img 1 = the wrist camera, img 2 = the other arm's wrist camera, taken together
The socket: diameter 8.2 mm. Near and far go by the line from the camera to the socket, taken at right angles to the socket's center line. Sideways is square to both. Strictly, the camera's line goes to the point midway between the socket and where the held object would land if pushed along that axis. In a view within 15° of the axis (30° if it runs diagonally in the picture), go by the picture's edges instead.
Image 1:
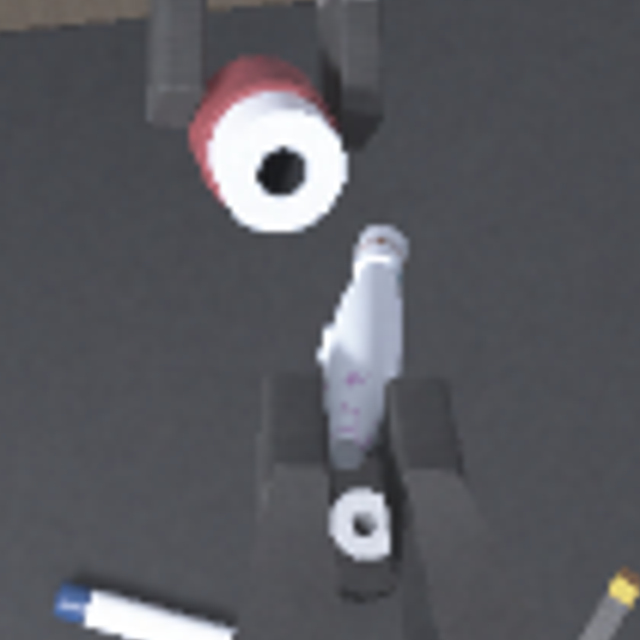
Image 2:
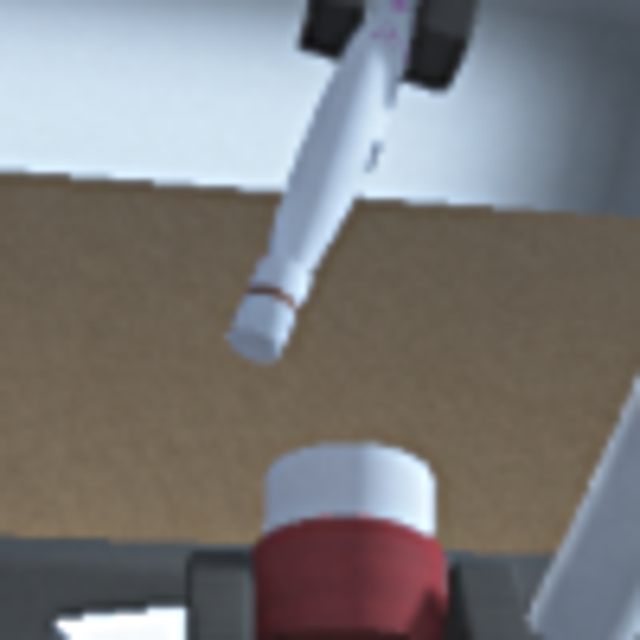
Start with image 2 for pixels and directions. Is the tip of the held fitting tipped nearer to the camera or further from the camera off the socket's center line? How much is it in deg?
4 degrees nearer
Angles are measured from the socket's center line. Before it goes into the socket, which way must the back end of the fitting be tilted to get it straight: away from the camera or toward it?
The back end must be tilted 4° toward the camera.
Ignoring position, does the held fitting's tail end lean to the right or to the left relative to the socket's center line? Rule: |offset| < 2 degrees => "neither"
right
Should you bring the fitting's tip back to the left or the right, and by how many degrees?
The right, 18°
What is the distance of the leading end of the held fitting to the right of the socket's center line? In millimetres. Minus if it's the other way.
-12.3
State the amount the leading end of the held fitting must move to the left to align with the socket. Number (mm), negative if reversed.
-12.3
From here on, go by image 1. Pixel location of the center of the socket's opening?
(282, 172)
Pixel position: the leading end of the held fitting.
(382, 246)
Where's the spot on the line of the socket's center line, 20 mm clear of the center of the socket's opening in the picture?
(309, 221)
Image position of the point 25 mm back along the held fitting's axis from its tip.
(370, 317)
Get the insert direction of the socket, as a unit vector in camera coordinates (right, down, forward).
[-0.14, -0.51, 0.85]
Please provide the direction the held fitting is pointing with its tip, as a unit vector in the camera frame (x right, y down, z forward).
[0.18, -0.50, 0.85]
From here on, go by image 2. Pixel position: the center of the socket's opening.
(347, 480)
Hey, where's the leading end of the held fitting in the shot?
(253, 345)
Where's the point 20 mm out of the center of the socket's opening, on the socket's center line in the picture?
(350, 338)
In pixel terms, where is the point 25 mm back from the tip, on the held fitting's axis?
(316, 196)
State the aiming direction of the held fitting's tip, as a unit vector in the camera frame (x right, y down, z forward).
[-0.36, 0.86, -0.35]
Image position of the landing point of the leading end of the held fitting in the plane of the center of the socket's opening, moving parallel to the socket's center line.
(248, 485)
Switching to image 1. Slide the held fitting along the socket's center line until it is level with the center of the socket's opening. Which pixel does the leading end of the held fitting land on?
(351, 196)
